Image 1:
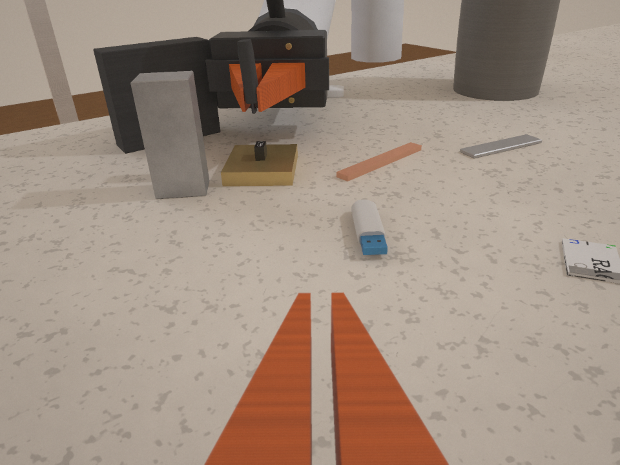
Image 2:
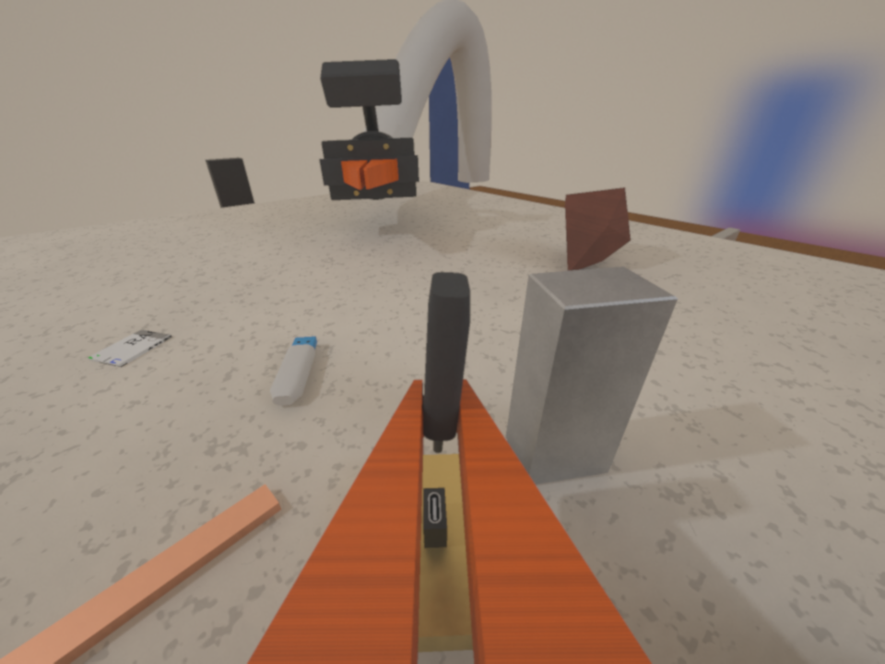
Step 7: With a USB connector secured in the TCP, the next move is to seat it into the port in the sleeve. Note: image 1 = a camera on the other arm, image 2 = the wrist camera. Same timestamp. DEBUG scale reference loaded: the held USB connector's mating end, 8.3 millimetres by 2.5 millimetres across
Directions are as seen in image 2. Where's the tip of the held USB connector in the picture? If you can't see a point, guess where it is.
(437, 440)
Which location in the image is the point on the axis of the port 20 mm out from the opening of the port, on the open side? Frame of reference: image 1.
(257, 115)
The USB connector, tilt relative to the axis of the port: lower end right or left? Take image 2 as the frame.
Left
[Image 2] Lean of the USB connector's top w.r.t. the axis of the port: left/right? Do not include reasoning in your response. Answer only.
Right
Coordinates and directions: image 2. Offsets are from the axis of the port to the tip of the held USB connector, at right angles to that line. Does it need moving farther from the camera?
No.
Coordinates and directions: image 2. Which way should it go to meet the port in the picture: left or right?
Left
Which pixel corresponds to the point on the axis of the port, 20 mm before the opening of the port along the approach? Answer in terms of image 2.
(433, 461)
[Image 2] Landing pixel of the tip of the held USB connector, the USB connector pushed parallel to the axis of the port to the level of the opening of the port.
(438, 494)
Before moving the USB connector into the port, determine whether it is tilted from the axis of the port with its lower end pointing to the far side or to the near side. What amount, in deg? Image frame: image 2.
1° to the far side
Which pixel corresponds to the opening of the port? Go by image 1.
(260, 144)
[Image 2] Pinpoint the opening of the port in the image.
(434, 507)
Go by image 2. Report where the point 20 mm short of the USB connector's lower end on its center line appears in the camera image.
(442, 381)
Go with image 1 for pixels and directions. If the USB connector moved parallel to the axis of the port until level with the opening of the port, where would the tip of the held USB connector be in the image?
(257, 145)
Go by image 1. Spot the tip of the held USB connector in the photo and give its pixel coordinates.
(254, 112)
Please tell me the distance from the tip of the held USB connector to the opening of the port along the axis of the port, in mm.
23.3
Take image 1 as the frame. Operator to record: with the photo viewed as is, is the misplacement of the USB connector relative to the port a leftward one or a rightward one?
Leftward
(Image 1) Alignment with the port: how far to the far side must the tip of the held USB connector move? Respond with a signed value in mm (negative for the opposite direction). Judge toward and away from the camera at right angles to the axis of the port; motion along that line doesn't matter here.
+3.5
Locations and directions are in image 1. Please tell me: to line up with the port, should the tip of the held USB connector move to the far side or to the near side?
Far side
